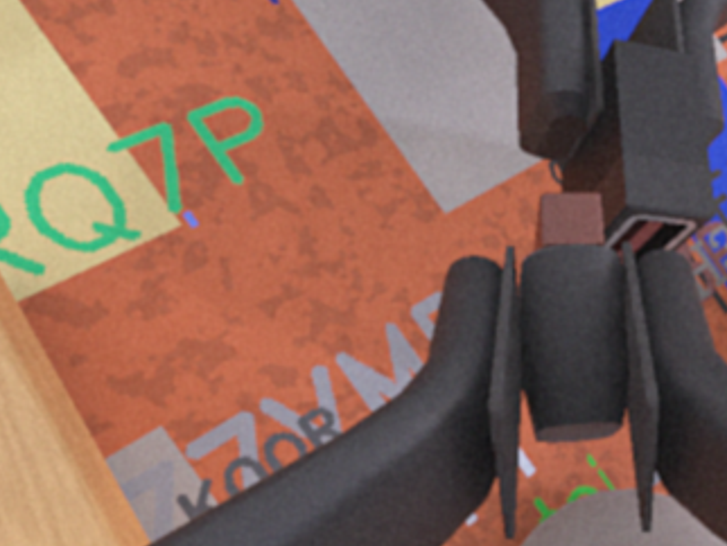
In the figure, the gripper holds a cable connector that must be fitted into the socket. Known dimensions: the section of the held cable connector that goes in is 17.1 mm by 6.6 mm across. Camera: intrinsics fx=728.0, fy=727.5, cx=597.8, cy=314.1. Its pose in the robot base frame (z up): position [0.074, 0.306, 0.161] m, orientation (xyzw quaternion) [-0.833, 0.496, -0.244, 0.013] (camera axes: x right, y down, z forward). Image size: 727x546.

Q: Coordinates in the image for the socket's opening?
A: [634, 249]

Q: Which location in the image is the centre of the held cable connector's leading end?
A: [563, 223]

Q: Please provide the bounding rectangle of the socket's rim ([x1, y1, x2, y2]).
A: [585, 217, 691, 276]

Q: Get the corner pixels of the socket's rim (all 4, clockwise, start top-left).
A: [637, 217], [691, 224], [633, 276], [585, 271]

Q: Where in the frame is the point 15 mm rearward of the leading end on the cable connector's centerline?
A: [571, 344]

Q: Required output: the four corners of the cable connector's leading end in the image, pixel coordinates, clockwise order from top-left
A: [539, 192], [600, 191], [583, 249], [532, 250]

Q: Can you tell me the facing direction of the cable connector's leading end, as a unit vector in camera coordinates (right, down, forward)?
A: [-0.08, -0.96, 0.28]

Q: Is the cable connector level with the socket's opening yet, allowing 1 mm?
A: Yes

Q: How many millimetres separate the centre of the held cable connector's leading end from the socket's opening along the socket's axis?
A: 0.5 mm

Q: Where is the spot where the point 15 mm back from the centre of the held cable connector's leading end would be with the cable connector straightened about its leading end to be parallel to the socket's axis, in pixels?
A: [569, 343]

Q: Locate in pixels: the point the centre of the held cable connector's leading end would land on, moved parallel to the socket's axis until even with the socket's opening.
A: [563, 219]

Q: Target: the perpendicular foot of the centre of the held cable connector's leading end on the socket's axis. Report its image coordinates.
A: [635, 253]

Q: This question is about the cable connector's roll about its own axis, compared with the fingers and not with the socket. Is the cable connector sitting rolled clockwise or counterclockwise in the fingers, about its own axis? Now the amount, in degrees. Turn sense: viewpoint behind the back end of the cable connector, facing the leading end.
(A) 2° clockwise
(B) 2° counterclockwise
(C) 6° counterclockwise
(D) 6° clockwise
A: D

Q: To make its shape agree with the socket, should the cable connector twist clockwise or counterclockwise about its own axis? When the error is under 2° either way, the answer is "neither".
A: Clockwise

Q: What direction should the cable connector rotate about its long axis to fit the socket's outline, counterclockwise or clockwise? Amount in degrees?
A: 14° clockwise

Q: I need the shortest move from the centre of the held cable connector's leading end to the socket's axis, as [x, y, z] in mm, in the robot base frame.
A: [5.4, -11.1, -5.8]

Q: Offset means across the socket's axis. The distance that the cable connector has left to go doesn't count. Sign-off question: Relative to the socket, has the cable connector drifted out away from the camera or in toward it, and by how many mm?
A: In toward the camera, 10.4 mm

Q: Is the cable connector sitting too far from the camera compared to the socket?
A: No

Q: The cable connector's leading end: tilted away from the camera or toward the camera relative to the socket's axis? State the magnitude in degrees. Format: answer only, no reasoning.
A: 2° toward

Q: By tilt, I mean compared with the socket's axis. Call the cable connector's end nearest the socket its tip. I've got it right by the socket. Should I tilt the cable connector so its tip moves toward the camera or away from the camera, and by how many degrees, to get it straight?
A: Tip away from the camera, 2°

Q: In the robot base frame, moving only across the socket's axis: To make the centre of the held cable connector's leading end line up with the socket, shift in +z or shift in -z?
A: -z

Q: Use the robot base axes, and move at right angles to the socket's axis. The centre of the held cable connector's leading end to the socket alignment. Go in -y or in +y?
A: -y

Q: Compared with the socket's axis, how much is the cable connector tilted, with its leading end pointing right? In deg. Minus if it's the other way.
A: -1

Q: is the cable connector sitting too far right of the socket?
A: no
